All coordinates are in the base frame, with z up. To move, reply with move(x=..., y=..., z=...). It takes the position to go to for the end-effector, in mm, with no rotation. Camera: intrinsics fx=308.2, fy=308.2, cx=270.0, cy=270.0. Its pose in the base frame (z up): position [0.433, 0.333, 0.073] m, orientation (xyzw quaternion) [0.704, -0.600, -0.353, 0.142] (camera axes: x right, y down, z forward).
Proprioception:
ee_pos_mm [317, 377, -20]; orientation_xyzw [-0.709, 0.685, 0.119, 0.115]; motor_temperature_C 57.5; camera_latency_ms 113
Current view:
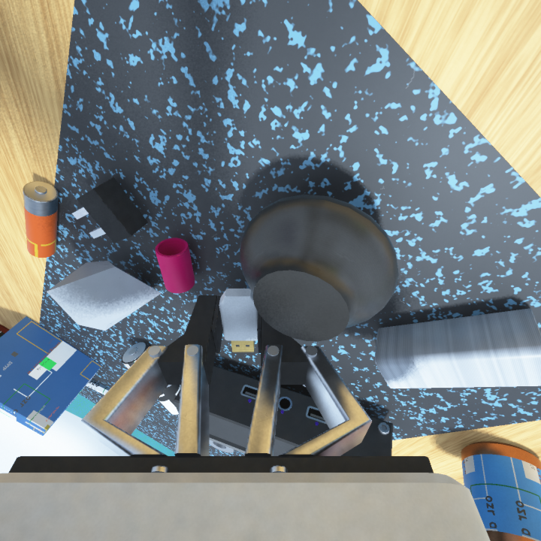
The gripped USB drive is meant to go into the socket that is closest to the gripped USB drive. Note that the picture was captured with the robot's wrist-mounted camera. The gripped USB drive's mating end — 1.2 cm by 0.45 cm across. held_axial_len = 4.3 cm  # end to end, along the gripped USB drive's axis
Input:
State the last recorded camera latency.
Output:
113 ms

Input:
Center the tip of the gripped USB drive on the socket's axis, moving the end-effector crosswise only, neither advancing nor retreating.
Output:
move(x=317, y=373, z=-19)
